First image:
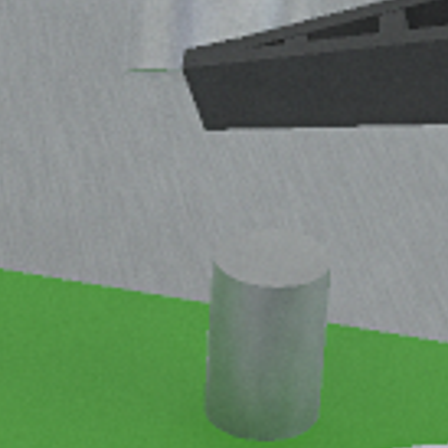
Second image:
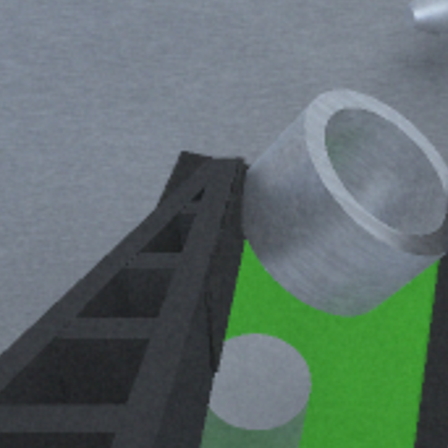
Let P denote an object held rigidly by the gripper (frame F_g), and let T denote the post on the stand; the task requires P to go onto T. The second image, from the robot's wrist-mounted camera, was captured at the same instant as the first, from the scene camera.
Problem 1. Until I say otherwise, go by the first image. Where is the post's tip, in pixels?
[272, 257]
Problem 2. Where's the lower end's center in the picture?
[218, 80]
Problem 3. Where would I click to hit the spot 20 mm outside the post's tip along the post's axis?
[281, 129]
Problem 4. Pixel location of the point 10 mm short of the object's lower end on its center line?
[223, 8]
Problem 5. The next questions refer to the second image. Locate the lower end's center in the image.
[316, 233]
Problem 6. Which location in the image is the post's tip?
[256, 379]
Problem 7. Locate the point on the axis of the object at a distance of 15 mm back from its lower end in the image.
[383, 172]
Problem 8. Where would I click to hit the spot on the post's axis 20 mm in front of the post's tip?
[265, 299]
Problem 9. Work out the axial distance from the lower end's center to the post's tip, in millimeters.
24 mm
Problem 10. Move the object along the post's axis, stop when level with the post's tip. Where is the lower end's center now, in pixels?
[299, 331]
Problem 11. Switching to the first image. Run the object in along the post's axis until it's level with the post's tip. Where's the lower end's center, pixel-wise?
[208, 231]
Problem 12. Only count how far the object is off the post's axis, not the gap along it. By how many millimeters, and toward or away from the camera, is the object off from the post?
6 mm away from the camera.
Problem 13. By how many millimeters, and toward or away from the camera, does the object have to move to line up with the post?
6 mm toward the camera.
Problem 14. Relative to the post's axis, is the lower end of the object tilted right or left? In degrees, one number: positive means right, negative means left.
-1
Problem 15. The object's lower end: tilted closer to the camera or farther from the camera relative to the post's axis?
Closer
